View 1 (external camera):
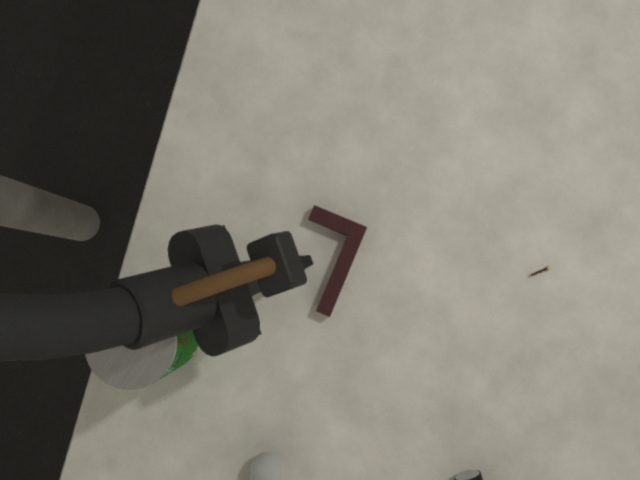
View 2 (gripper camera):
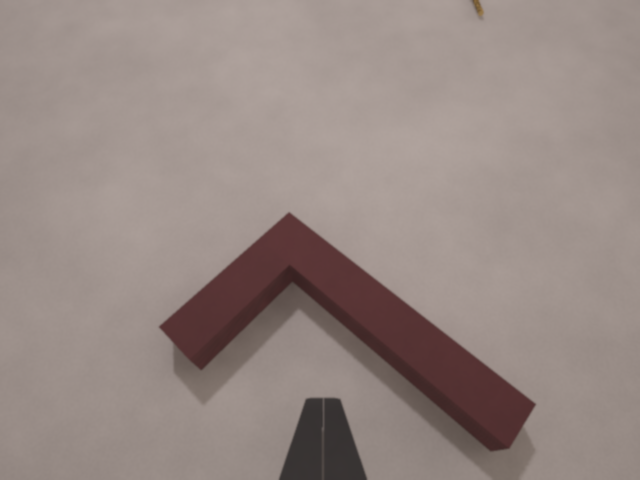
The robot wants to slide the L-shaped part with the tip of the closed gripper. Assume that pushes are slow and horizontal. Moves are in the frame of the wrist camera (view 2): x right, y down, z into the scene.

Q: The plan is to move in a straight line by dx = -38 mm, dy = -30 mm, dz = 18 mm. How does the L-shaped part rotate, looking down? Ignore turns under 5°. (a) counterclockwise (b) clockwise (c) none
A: b

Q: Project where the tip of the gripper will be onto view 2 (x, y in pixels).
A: (208, 291)
